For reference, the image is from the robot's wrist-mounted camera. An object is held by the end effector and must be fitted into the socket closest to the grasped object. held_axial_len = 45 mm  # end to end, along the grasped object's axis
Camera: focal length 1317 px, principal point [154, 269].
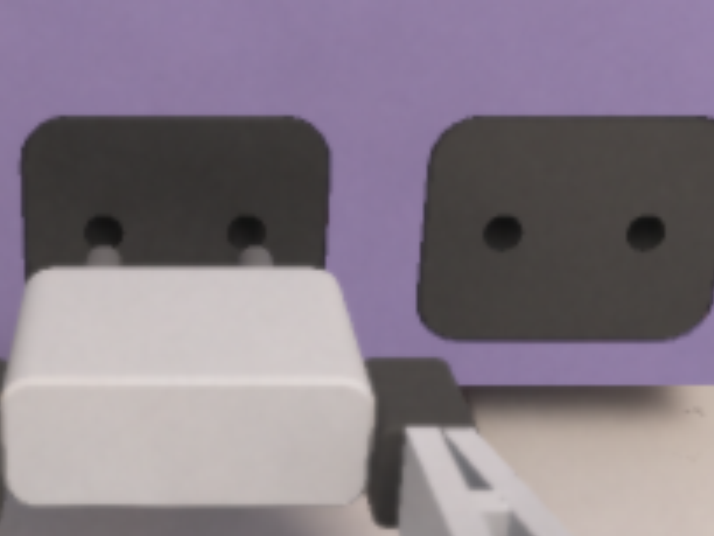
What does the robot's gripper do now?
It's lined up and straight, so push it straight in.
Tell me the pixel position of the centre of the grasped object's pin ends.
[179, 260]
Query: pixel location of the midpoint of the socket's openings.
[175, 233]
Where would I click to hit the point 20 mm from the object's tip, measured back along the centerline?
[182, 330]
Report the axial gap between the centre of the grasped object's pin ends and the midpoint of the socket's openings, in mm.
9.8
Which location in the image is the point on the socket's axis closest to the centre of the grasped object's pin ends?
[176, 261]
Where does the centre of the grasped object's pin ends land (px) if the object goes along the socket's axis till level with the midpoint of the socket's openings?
[178, 232]
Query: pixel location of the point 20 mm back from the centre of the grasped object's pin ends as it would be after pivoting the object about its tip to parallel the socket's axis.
[182, 330]
